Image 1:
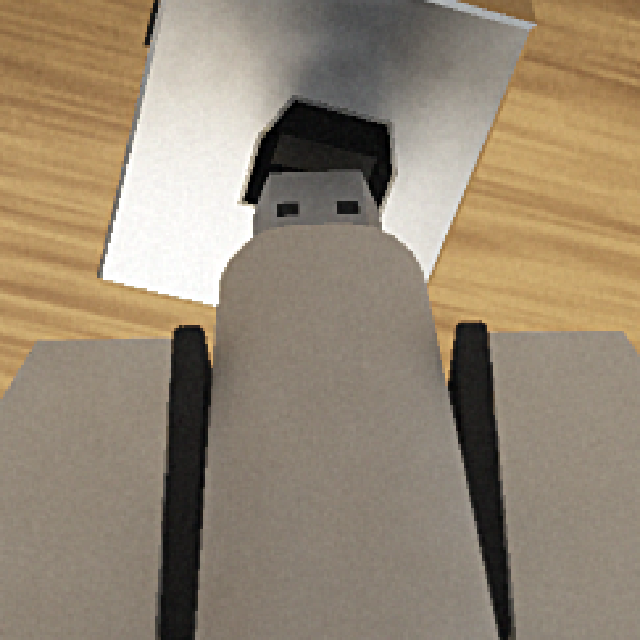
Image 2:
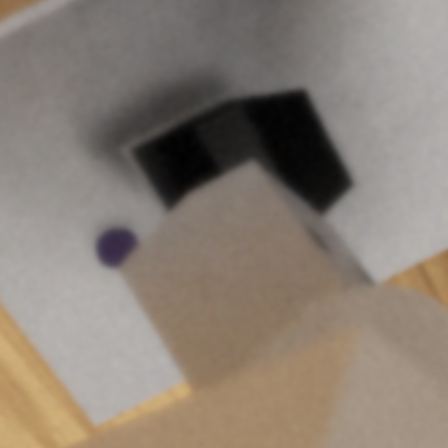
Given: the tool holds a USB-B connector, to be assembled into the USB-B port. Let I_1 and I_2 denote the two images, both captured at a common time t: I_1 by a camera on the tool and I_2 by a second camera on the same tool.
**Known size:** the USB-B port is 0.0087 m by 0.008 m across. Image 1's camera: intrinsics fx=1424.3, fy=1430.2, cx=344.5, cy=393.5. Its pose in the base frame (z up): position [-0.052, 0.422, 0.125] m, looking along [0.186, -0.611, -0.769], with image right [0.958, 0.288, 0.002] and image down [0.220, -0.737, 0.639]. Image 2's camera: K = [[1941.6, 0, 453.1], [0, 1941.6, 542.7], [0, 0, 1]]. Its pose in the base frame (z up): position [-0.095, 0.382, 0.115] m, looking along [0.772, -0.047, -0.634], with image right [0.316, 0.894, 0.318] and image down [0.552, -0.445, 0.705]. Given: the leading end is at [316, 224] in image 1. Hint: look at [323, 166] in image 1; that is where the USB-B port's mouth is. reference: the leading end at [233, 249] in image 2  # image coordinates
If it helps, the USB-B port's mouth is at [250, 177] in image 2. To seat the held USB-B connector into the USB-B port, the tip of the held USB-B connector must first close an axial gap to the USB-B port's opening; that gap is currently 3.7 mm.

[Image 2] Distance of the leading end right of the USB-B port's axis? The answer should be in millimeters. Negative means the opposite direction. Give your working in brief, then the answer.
Leading end at [233, 249], USB-B port at [250, 177]
Gap along the axis ≈ 3.7 mm
Pushed straight in, it lands at [212, 198]
Its miss has a component of 43.5 px left
Scale that way ≈ 22.19 px/mm
Offset = 43.5 / 22.19 = 2.0 mm
Final answer: -2.0
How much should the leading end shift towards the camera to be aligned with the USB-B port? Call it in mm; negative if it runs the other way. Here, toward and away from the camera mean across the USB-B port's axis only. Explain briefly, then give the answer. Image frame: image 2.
Image 2: leading end at [233, 249], USB-B port at [250, 177]
Image 1: leading end at [316, 224], USB-B port at [323, 166]
Let g be the gap along the axis, d the offset away from image 2's camera, and s the offset to the right in image 2
s ≈ -2.0 mm
In image 2 it looks 2.6 mm out along the axis: 0.62 g + 0.78 d + 0.01 s = 2.6
In image 1 it looks -0.4 mm across the axis (right is positive): 0.93 d + 0.37 s = -0.4
Solving: g = 3.8 mm, d = 0.4 mm
Final answer: 0.4
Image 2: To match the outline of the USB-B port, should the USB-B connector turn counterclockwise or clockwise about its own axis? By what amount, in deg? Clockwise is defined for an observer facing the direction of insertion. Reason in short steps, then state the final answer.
Across its leading end, its midline runs from [176, 307] to [290, 190]
Matched to the USB-B port, that would run from [162, 294] to [303, 205]
So it's rolled about 17° counterclockwise
Final answer: clockwise, 17°
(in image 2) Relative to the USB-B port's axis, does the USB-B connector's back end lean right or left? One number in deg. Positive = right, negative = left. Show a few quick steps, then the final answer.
Leading end at [233, 249]
10 mm back along its center line: [324, 382]
If it were straight, that would be at [293, 399]
The difference has a component of 35.3 px right
At about 24.62 px/mm, that's 35.3 / 24.62 = 1.4 mm
Its back end leans asin(1.4 / 10) = 8° that way, so its leading end points left
Final answer: 8
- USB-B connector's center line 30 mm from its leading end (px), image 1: [335, 508]
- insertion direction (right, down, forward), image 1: [0.00, -0.64, 0.77]
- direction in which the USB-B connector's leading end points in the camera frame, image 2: [-0.44, -0.63, 0.63]
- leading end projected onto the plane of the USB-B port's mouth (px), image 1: [317, 192]
